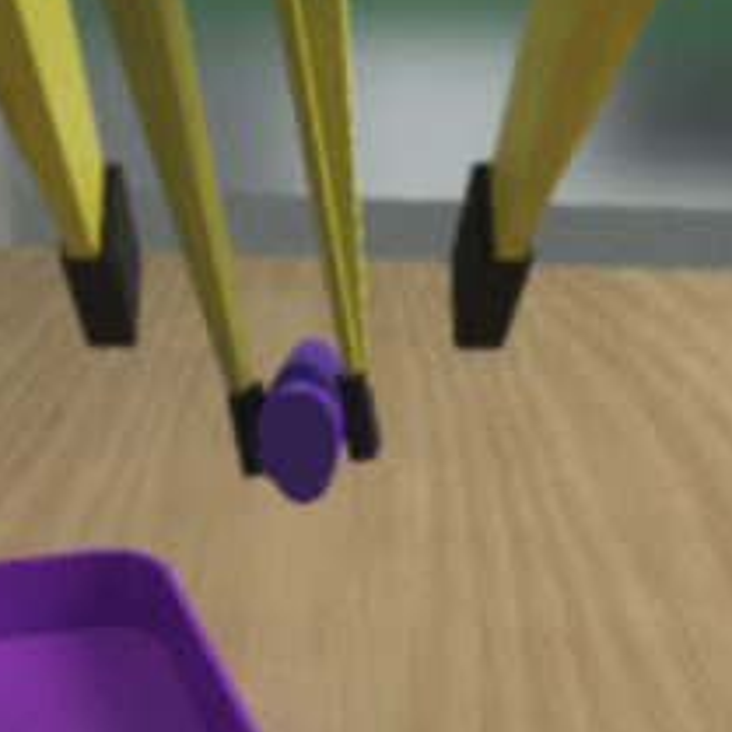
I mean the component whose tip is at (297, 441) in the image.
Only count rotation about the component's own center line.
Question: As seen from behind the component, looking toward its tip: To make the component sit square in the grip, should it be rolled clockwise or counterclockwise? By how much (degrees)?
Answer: Clockwise, 8.5 degrees
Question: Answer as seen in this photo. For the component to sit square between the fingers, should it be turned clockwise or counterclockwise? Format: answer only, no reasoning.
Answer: Counterclockwise
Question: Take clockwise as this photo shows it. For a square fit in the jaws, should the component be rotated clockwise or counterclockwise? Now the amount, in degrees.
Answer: Counterclockwise, 8.5 degrees
